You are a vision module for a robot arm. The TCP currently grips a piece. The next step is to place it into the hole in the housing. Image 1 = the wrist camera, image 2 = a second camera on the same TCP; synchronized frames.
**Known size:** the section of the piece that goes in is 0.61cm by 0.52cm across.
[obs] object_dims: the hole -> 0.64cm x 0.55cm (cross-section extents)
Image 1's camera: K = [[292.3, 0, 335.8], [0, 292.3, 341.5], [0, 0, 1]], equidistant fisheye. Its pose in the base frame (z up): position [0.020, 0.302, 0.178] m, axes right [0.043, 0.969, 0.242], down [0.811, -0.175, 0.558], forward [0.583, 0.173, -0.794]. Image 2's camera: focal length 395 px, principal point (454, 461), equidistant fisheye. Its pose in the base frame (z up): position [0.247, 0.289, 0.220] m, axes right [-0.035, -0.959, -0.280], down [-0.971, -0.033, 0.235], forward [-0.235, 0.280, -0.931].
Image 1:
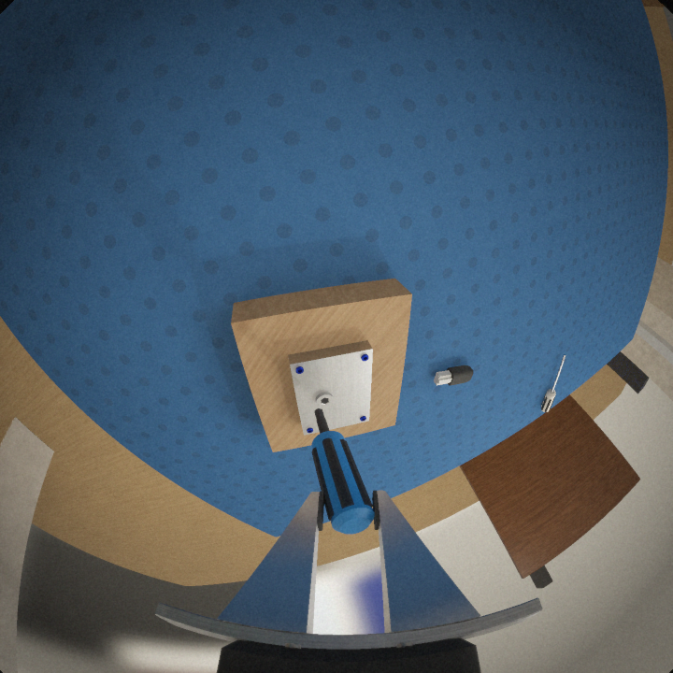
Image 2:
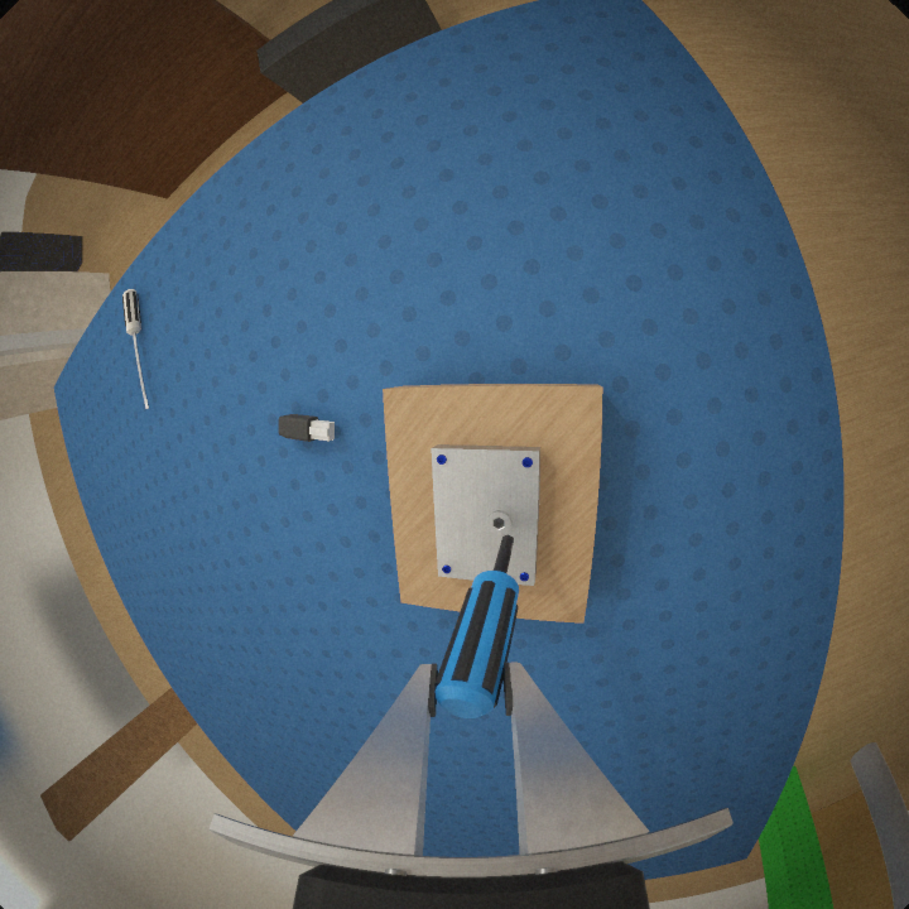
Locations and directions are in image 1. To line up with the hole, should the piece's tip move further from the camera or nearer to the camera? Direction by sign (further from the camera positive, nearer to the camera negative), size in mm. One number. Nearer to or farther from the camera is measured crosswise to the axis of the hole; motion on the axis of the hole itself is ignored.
3.7
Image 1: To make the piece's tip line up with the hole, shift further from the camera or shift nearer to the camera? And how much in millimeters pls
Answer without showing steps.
3.7 mm further
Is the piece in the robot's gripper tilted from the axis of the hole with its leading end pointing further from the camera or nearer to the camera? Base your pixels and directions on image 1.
further
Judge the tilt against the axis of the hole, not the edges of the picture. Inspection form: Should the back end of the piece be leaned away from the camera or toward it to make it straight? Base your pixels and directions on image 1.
The back end should be leaned 13° away from the camera.
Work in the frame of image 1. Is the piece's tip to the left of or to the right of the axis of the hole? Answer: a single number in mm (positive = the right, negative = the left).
-6.2
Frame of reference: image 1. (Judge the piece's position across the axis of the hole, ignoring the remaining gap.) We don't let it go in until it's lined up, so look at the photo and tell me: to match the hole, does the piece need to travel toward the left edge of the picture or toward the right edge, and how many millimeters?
Toward the right edge, 6.2 mm
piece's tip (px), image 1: (318, 411)
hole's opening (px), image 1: (324, 401)
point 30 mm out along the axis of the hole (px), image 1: (335, 434)
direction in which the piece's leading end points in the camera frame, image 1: [-0.22, -0.36, 0.91]
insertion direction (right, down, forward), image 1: [-0.24, -0.56, 0.79]
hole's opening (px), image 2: (498, 523)
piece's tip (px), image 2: (508, 539)
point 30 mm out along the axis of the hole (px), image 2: (486, 549)
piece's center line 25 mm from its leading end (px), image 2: (499, 574)
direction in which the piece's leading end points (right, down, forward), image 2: [0.26, -0.45, 0.85]
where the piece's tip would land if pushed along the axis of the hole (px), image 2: (511, 530)
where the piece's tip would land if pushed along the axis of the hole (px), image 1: (315, 400)
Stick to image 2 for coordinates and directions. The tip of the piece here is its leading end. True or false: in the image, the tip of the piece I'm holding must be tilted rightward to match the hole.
True
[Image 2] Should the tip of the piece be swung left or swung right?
It should be swung right.
